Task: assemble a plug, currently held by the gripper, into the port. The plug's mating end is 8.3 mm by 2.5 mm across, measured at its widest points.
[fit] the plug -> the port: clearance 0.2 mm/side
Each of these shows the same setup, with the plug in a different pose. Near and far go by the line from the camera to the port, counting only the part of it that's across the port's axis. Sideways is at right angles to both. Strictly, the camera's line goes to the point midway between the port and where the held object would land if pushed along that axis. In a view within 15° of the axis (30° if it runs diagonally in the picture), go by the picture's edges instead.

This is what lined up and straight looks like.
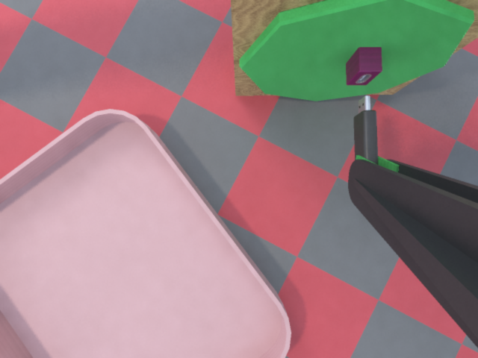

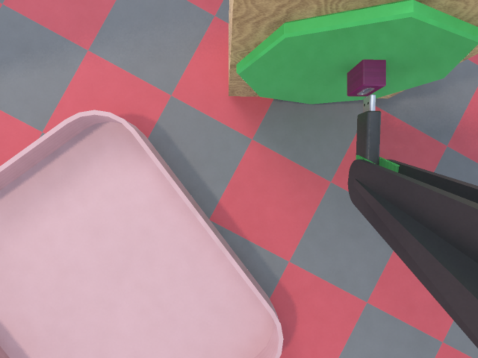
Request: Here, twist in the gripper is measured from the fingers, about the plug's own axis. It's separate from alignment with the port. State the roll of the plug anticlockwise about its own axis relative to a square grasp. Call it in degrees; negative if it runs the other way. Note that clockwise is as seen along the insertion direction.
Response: +0.1

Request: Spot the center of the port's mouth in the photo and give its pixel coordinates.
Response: (365, 91)

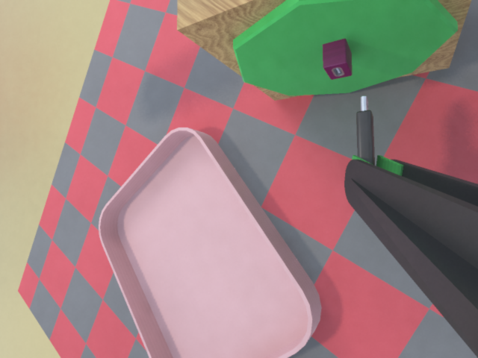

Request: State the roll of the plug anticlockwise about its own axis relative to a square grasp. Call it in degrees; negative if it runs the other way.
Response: +28.8

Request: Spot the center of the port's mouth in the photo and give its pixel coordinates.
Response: (338, 72)

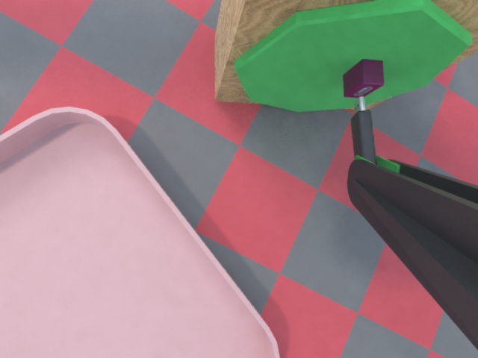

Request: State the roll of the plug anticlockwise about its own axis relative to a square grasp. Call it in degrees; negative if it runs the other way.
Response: +4.7

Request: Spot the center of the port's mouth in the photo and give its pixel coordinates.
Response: (363, 91)

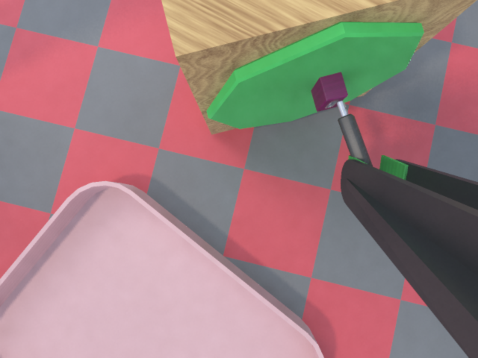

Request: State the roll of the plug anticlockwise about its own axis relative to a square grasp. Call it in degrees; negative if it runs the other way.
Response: +29.6

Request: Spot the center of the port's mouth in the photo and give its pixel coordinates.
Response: (331, 104)

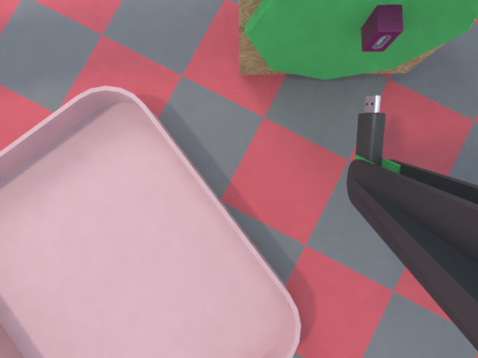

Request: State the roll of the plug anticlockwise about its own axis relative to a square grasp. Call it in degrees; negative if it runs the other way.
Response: -10.3

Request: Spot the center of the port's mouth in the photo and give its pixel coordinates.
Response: (381, 42)

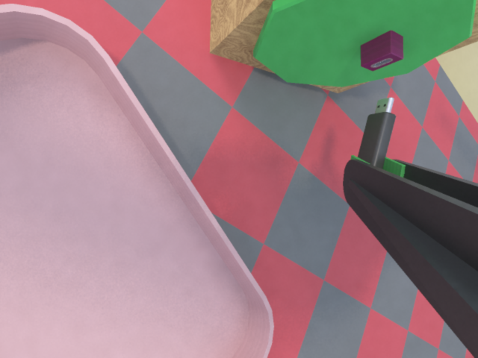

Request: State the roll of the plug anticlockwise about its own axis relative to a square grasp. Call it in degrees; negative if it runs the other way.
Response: -16.3

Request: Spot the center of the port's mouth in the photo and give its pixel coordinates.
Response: (381, 63)

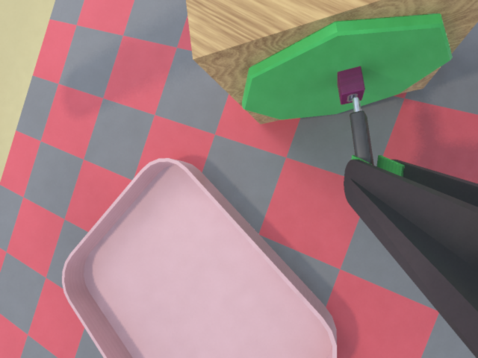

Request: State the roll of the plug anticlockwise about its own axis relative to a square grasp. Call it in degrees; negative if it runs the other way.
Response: +30.6

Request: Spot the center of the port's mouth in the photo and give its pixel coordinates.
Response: (352, 97)
